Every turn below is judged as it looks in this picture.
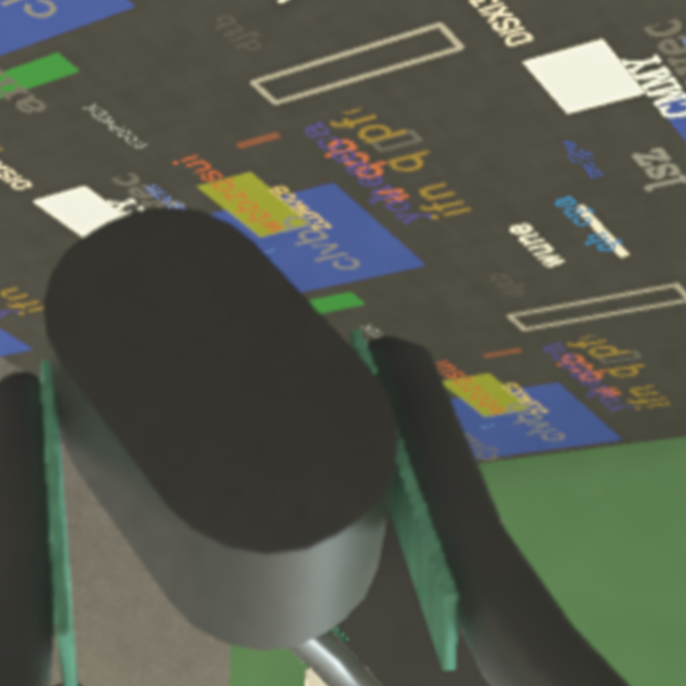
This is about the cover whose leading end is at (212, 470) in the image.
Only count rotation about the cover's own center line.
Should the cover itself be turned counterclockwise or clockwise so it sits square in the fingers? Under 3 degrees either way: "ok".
Clockwise
